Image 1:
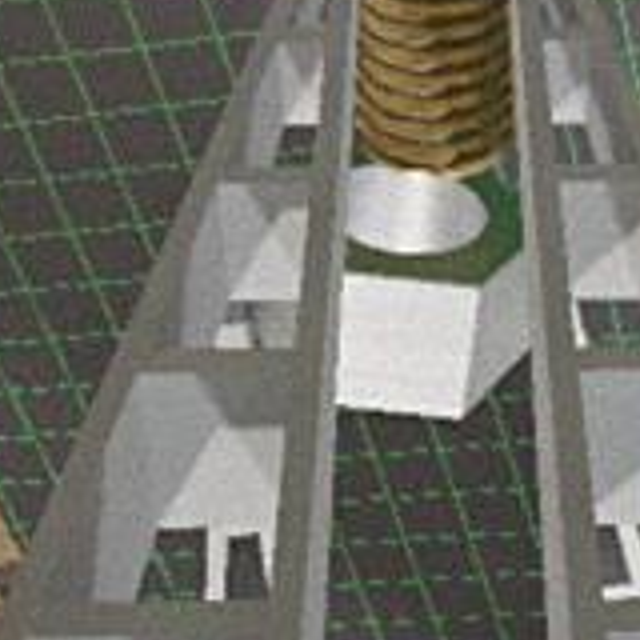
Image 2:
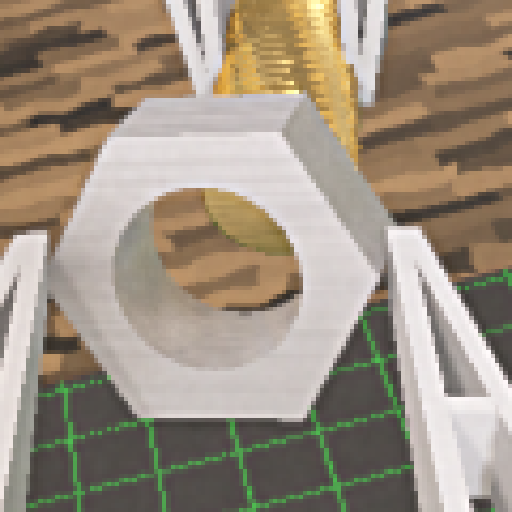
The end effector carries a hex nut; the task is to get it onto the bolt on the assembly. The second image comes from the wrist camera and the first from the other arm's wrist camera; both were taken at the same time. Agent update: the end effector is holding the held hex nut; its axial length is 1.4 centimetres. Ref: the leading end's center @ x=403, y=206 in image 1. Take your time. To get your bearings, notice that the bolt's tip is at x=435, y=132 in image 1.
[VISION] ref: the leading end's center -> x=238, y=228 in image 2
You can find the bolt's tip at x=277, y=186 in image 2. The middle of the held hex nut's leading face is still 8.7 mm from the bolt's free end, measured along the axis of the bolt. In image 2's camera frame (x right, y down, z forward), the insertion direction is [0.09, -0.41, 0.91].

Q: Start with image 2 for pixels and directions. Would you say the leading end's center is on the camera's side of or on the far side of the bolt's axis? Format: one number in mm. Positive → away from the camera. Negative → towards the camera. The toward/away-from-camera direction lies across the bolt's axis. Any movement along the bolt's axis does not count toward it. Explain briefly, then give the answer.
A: Image 2: leading end at x=238, y=228, bolt at x=277, y=186
Image 1: leading end at x=403, y=206, bolt at x=435, y=132
Let g be the gap along the axis, d the offset away from image 2's camera, and s the offset to the right in image 2
s ≈ -3.2 mm
In image 2 it looks 4.3 mm out along the axis: 0.44 g + 0.9 d + 0.02 s = 4.3
In image 1 it looks 7.1 mm out along the axis: 0.81 g - 0.58 d - 0.11 s = 7.1
Solving: g = 8.7 mm, d = 0.6 mm
So: 0.6

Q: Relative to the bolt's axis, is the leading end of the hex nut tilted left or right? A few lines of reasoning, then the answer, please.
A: Leading end at x=238, y=228
10 mm back along its center line: x=215, y=265
If it were straight, that would be at x=231, y=281
The difference has a component of 17.4 px left
At about 11.46 px/mm, that's 17.4 / 11.46 = 1.5 mm
Its tail end leans asin(1.5 / 10) = 9° that way, so its leading end points right
So: Right

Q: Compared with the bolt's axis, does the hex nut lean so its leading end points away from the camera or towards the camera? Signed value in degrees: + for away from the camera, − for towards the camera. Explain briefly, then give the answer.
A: Leading end at x=238, y=228
10 mm back along its center line: x=215, y=265
If it were straight, that would be at x=231, y=281
The difference has a component of 13.3 px towards the camera
At about 10.02 px/mm, that's 13.3 / 10.02 = 1.3 mm
Its tail end leans asin(1.3 / 10) = 7° that way, so its leading end points away from the camera
So: 7
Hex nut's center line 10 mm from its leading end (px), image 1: x=391, y=296
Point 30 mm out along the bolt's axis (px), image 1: x=435, y=373
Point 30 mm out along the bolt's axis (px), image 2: x=260, y=349
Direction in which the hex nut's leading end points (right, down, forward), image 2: [0.23, -0.26, 0.94]
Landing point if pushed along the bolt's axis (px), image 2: x=244, y=187
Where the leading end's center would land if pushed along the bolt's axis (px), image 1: x=402, y=133

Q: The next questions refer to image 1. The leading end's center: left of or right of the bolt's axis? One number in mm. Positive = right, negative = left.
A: -3.2

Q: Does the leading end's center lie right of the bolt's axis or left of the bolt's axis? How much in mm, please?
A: 3.2 mm left
